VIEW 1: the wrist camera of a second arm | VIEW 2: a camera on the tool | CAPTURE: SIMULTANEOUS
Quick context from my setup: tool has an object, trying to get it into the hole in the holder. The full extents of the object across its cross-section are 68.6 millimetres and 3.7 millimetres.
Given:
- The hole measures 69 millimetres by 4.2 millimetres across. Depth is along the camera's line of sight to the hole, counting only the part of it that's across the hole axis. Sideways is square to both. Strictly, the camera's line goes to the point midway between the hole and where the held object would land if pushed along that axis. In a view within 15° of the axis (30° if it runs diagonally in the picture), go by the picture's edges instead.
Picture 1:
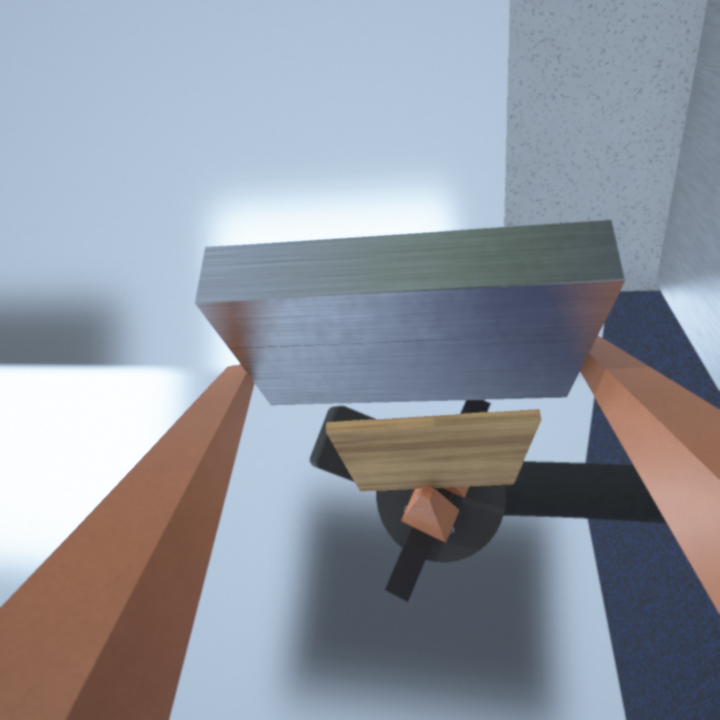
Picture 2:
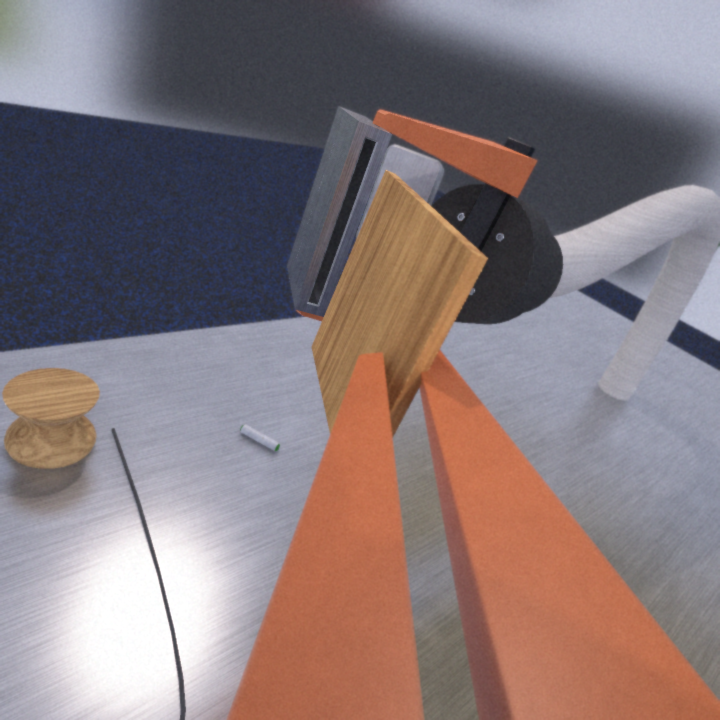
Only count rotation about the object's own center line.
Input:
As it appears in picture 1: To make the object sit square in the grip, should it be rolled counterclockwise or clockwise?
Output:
clockwise
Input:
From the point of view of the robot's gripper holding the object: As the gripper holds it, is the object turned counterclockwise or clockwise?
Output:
clockwise
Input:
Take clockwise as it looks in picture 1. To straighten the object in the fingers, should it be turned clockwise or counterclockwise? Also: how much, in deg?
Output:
clockwise, 28°
